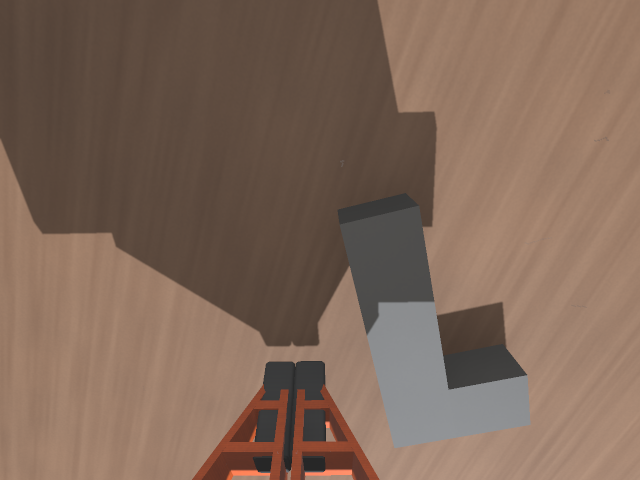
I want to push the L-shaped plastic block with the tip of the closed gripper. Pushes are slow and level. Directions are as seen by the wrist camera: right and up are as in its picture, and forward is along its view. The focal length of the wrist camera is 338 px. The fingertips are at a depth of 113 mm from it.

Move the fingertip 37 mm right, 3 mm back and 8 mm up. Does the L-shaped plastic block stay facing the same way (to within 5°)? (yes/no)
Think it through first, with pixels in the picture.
The push goes from [296, 370] to [409, 348].
In the picture, it goes mostly right.
The center of mass is at [418, 343].
The push's line passes through the center of mass.
Pushing right, through the center of mass, slides it with almost no turn.
Answer: yes

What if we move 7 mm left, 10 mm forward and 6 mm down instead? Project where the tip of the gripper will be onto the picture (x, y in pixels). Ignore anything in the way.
[278, 377]

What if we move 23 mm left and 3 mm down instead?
[228, 379]

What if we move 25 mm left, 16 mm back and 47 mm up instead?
[204, 228]
